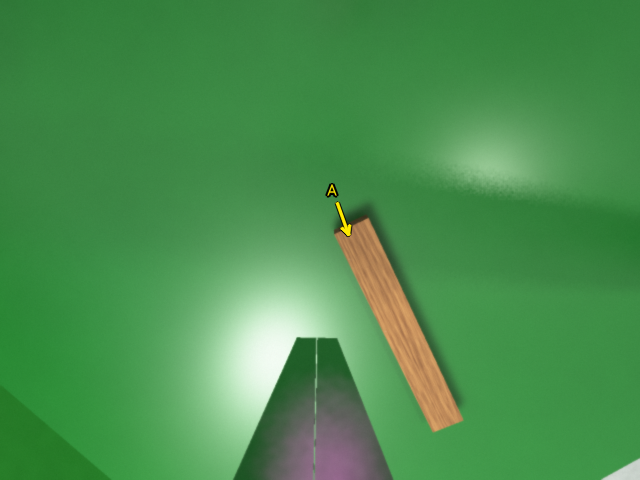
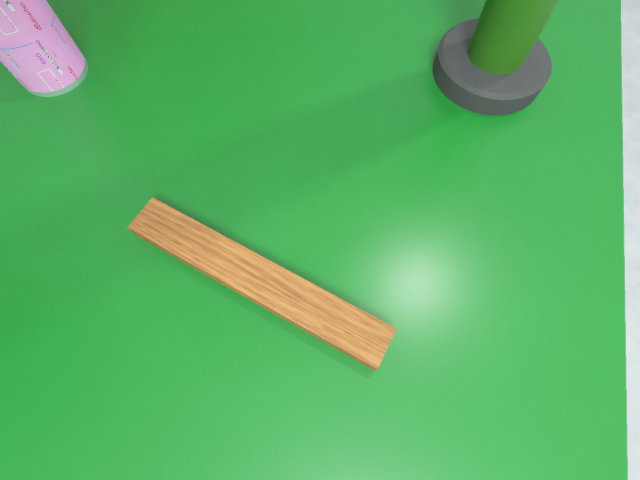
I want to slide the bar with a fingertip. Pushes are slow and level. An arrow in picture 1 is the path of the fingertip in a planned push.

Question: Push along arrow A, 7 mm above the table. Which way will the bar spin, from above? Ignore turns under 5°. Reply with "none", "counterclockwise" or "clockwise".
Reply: none
